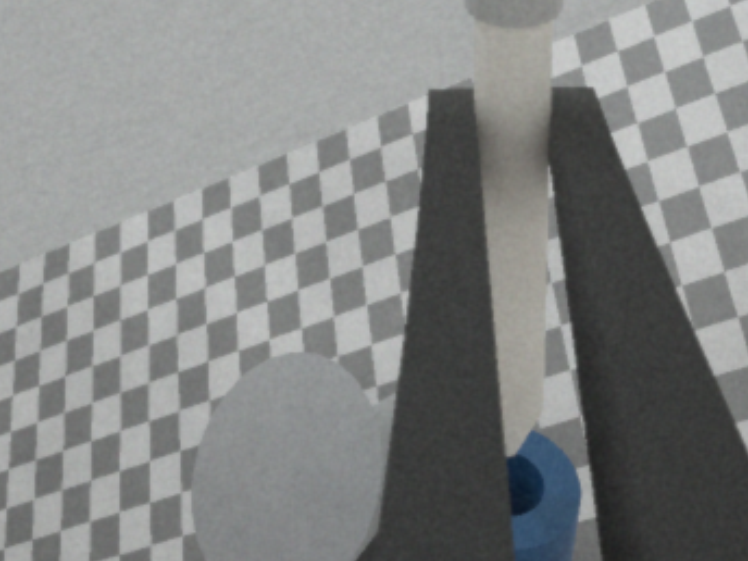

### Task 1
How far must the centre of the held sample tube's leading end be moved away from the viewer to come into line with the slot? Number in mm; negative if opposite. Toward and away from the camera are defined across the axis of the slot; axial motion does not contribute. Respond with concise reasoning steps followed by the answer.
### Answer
Tip at (508, 449), slot at (504, 482)
Gap along the axis ≈ 7.5 mm
Pushed straight in, it lands at (504, 482)
Its miss has a component of 0.2 px away from the viewer
Scale that way ≈ 4.77 px/mm
Offset = 0.2 / 4.77 = 0.0 mm
=> 0.0
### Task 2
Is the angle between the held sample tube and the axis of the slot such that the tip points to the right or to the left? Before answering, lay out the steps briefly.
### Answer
Tip at (508, 449)
50 mm back along its center line: (511, 201)
If it were straight, that would be at (537, 205)
The difference has a component of 26.1 px to the left
At about 6.59 px/mm, that's 26.1 / 6.59 = 4.0 mm
Its tail end leans asin(4.0 / 50) = 5° that way, so its tip points to the right
=> Right
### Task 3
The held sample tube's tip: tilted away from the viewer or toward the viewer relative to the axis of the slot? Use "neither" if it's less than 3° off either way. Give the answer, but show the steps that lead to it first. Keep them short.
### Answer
Tip at (508, 449)
50 mm back along its center line: (511, 201)
If it were straight, that would be at (537, 205)
The difference has a component of 1.5 px away from the viewer
At about 4.01 px/mm, that's 1.5 / 4.01 = 0.4 mm
Its tail end leans asin(0.4 / 50) = 0° that way
=> neither
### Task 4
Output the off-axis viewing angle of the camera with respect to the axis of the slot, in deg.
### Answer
42°
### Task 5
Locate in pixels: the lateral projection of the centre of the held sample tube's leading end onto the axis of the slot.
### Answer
(508, 449)
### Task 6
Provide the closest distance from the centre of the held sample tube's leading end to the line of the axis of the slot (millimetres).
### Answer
0.0 mm
